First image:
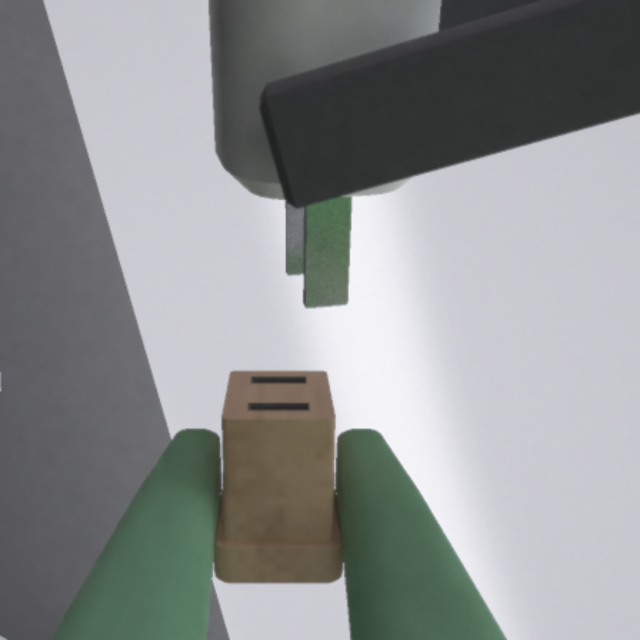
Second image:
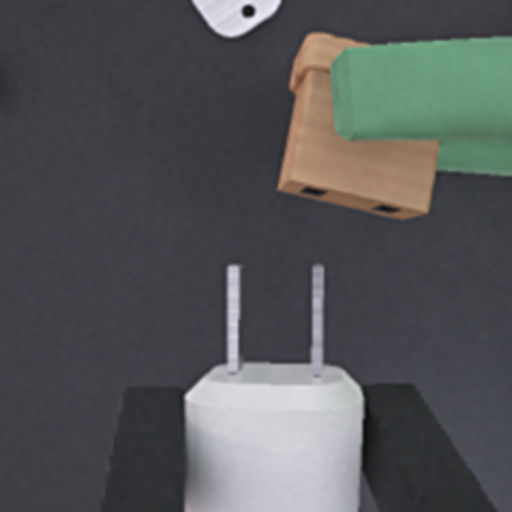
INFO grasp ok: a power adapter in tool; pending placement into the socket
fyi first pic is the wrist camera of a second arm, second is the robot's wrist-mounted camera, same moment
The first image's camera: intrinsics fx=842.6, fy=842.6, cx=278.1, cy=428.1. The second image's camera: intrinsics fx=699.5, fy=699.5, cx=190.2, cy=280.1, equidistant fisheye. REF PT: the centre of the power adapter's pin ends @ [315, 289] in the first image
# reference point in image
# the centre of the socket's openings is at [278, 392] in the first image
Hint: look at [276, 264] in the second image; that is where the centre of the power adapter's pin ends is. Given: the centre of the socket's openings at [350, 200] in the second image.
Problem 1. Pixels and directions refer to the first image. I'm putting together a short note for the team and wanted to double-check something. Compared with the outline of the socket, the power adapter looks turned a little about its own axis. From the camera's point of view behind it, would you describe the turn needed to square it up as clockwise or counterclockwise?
Clockwise
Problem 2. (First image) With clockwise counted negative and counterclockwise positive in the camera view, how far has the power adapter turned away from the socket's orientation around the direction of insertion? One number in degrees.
+11°
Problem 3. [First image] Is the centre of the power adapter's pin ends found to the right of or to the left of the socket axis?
Right
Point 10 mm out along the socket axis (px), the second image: [338, 260]
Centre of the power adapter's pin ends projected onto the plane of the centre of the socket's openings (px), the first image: [314, 372]
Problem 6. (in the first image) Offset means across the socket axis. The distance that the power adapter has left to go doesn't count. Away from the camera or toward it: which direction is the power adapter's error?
Away from the camera.
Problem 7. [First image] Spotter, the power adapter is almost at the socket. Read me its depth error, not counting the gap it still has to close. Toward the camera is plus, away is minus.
-11 mm
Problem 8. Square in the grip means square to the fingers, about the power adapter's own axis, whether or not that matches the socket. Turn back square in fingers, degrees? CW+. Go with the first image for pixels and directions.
+11°
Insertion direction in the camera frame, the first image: [0.00, 0.94, 0.34]
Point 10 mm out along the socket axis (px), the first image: [278, 324]
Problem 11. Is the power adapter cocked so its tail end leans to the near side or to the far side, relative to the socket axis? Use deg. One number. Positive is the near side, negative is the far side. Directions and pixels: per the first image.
12
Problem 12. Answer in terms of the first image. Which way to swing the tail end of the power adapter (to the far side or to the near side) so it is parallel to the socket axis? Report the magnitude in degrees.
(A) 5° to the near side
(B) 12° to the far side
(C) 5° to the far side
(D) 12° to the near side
B
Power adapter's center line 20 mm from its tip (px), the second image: [275, 392]
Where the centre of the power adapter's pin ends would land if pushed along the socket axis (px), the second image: [294, 182]
